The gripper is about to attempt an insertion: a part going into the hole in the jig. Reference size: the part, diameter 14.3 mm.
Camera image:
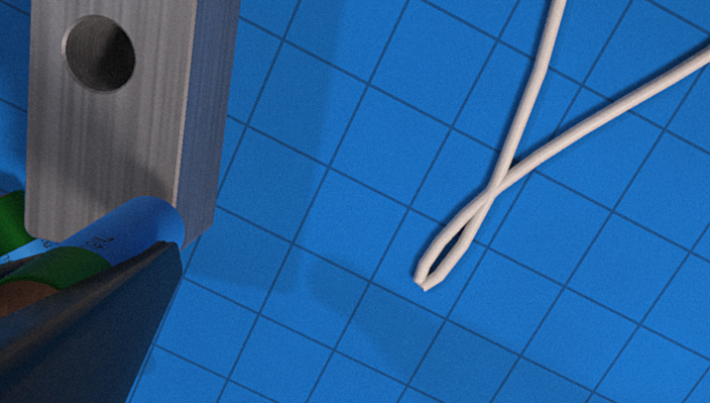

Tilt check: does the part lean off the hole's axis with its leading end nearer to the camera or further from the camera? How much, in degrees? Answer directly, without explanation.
Further, 7°
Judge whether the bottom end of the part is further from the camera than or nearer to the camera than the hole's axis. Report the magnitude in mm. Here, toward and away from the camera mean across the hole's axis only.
Nearer, 1 mm
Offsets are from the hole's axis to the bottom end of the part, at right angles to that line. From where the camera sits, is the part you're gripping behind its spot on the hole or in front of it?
In front
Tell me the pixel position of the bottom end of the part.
[150, 229]
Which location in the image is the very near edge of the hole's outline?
[130, 44]
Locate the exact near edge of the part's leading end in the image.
[182, 219]
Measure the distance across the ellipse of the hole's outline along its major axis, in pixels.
77 px
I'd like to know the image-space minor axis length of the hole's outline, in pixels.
66 px
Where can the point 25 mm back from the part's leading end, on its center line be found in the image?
[103, 267]
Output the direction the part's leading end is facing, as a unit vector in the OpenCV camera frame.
[-0.05, -0.28, 0.96]
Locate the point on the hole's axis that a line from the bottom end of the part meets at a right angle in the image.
[71, 55]
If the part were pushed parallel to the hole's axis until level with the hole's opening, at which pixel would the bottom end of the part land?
[170, 216]
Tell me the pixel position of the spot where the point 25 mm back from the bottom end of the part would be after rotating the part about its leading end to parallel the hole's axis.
[87, 269]
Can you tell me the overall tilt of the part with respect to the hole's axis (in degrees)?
7°
